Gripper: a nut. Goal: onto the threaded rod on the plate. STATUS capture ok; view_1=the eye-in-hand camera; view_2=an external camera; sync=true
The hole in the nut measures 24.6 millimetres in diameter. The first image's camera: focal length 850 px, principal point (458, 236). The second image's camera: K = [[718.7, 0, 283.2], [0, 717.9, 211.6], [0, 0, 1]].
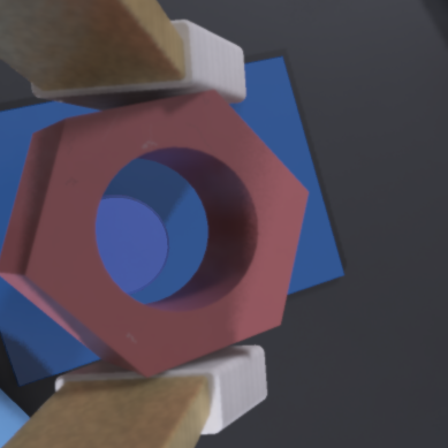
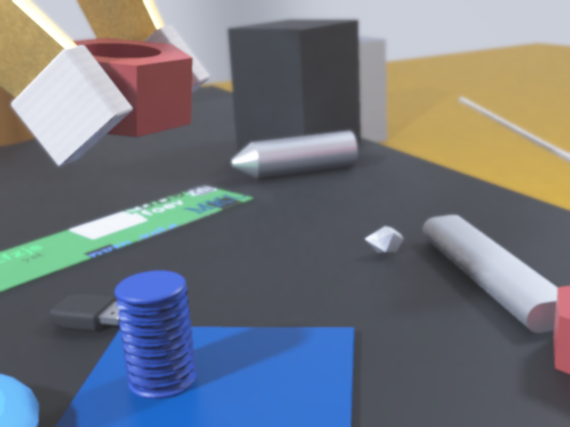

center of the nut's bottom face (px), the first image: (137, 231)
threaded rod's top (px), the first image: (117, 245)
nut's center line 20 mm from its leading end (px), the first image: (180, 229)
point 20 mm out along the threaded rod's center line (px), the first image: (132, 245)
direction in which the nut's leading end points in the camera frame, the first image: [-0.62, 0.01, 0.78]
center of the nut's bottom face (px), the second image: (120, 116)
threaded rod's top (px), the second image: (150, 284)
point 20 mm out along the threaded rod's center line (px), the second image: (143, 227)
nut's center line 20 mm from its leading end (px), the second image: (119, 51)
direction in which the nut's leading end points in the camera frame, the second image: [-0.08, 0.92, 0.38]
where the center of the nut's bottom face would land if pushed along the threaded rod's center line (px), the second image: (141, 279)
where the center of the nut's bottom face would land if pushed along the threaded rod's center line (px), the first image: (94, 235)
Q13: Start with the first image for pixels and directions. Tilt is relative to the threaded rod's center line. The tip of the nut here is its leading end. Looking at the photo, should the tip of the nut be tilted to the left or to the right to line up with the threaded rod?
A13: To the right.
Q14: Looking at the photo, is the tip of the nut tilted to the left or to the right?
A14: To the left.
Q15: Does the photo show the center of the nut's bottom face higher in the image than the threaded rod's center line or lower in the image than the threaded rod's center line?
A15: higher
